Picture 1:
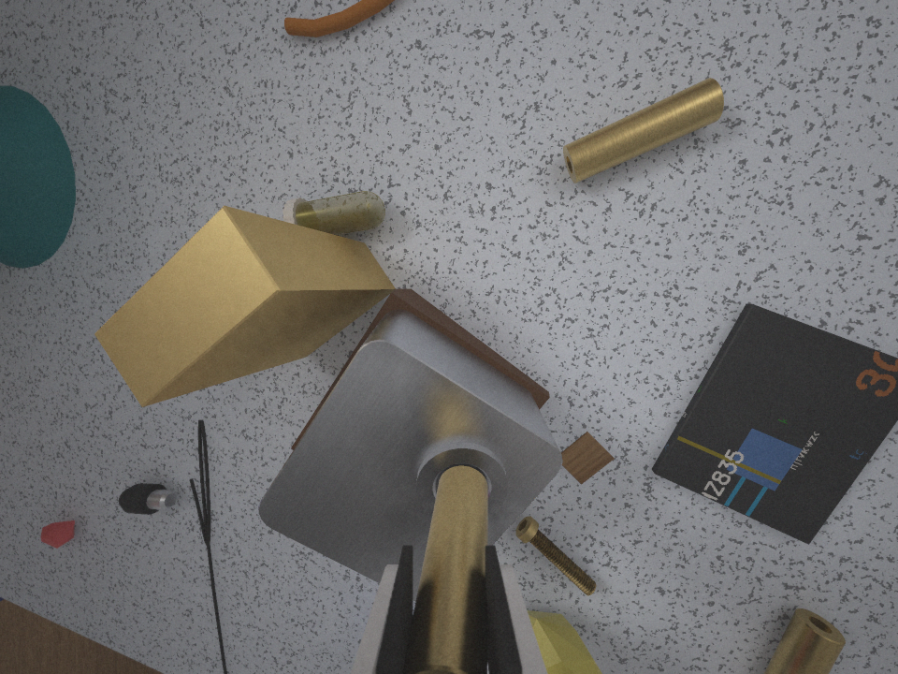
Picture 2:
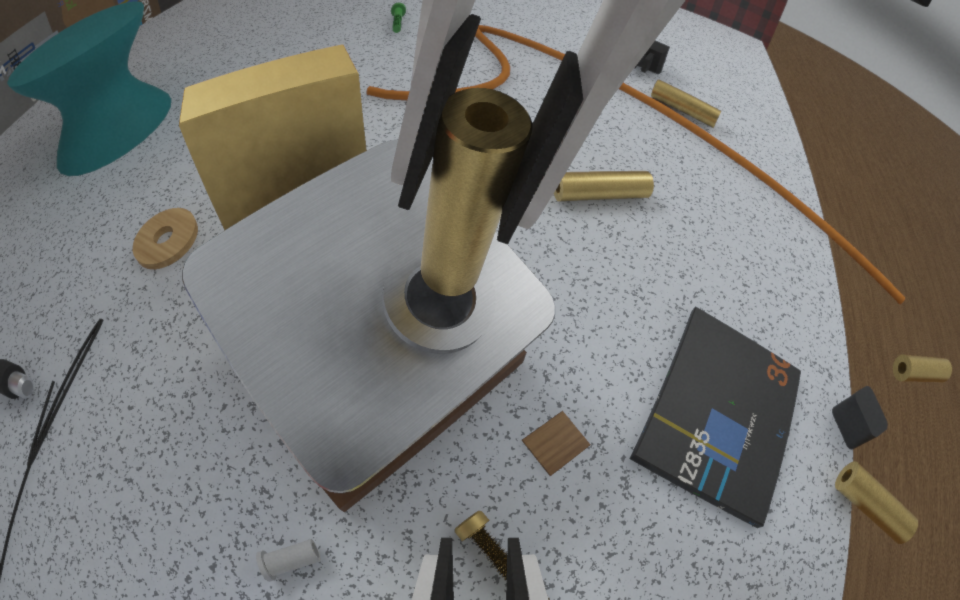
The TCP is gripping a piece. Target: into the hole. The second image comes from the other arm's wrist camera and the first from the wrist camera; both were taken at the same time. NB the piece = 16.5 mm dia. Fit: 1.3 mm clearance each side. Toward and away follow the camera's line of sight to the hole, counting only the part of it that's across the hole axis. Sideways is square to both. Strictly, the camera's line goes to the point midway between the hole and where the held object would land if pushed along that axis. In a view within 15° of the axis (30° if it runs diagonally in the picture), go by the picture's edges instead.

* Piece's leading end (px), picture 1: [463, 486]
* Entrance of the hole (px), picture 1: [462, 488]
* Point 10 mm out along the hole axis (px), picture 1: [463, 509]
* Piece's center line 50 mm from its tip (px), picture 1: [446, 653]
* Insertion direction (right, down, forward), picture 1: [0.00, -0.29, 0.96]
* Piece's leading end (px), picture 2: [450, 268]
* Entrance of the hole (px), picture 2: [440, 294]
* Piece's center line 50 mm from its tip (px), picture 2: [479, 145]
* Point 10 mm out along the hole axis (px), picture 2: [447, 280]
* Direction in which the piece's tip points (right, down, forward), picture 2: [-0.16, 0.40, 0.90]
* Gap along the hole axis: 6.1 mm
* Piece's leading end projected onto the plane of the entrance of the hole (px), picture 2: [446, 277]
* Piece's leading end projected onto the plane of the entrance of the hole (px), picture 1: [462, 475]
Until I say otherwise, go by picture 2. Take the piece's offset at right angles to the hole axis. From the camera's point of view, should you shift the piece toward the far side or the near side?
The near side
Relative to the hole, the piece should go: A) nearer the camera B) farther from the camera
A
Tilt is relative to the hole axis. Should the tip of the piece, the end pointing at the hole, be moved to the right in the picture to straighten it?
No
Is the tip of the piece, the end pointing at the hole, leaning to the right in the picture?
Yes
